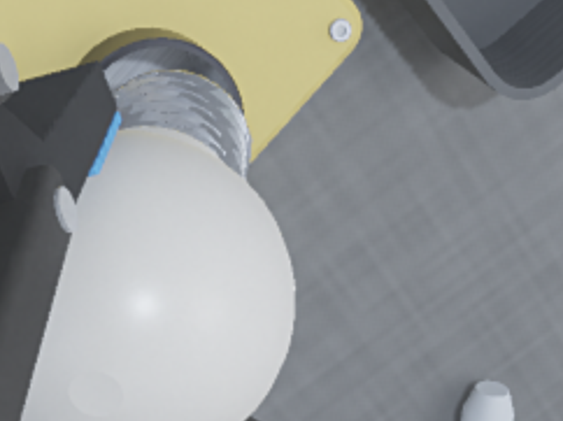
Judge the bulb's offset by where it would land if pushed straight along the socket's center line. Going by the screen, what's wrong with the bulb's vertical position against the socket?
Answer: It's low

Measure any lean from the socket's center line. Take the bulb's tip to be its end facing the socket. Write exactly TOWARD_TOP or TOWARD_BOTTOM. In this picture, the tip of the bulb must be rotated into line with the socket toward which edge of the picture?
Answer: TOWARD_BOTTOM

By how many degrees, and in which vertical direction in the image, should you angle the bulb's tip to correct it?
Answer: 7° down

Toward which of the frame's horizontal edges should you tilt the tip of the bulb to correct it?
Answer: Toward the bottom edge

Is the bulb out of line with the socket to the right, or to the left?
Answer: right

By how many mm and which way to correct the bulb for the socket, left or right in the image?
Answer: 0.9 mm left

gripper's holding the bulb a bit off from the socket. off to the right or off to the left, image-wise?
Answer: to the right

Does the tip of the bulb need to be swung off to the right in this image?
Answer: No.

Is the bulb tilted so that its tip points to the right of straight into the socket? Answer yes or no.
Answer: yes

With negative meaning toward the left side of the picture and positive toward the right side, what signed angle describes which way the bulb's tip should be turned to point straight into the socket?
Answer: -22°
